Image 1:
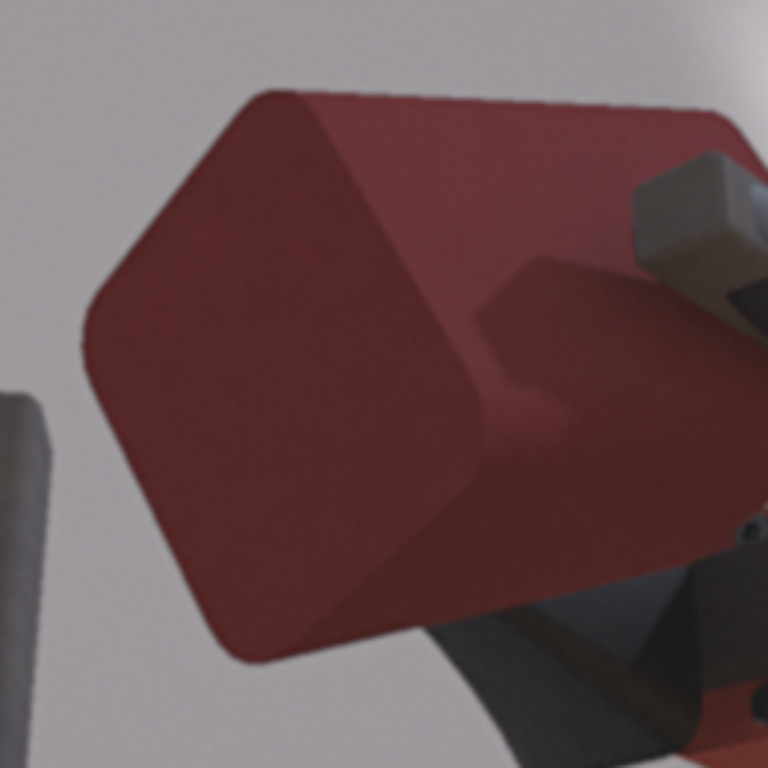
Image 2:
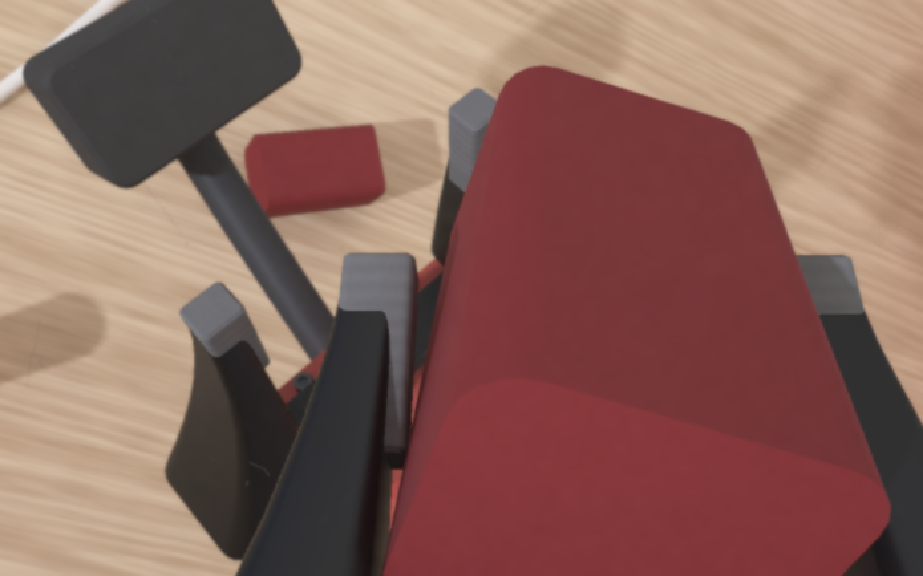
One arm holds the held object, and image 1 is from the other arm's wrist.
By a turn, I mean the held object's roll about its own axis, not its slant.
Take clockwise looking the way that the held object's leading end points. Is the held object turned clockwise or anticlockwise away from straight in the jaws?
clockwise
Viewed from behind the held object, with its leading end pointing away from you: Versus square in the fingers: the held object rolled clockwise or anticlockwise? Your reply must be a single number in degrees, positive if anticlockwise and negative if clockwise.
-17
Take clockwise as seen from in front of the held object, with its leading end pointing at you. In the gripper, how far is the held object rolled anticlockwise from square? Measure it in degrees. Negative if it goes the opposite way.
17
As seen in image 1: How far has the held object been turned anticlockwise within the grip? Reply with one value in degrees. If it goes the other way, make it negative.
17
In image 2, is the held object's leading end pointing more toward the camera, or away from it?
away
